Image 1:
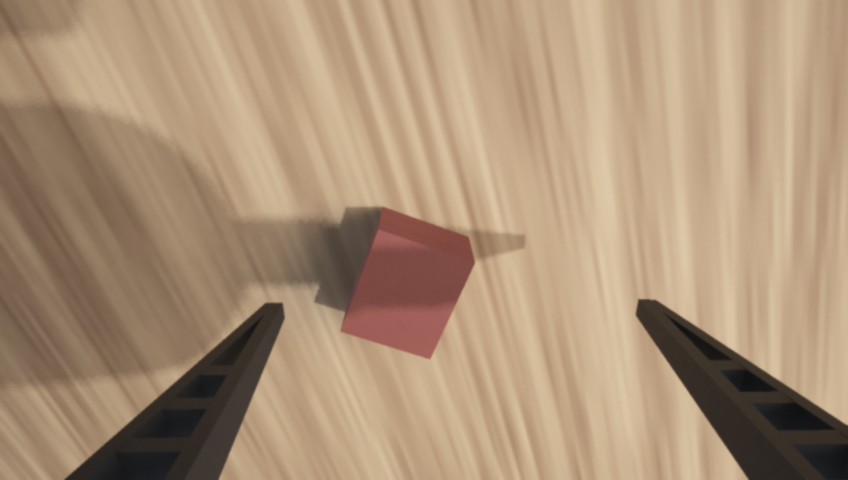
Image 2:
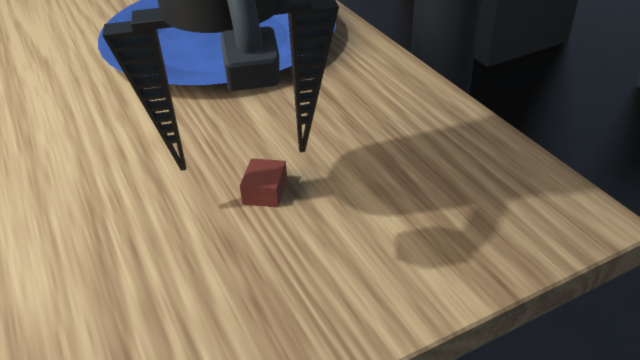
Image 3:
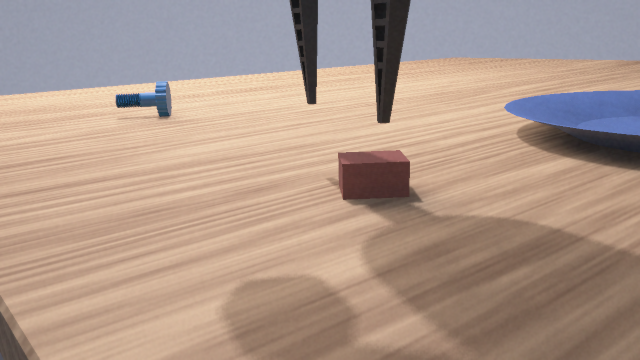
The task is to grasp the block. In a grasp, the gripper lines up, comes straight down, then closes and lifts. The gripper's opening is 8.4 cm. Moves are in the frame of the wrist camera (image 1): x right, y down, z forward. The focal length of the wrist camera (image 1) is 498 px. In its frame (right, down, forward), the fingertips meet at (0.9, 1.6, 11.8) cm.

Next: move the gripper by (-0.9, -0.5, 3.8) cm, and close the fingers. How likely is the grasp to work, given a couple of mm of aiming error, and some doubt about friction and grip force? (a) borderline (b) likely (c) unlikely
b

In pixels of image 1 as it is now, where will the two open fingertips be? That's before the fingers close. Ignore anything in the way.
(289, 276) and (555, 274)

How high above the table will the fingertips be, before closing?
0.5 cm

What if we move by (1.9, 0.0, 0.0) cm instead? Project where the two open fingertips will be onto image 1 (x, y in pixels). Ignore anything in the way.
(362, 310) and (714, 307)

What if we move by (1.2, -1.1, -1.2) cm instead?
(326, 264) and (719, 261)

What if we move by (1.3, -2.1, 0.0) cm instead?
(339, 221) and (691, 219)

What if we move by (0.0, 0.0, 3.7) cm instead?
(317, 293) and (586, 291)
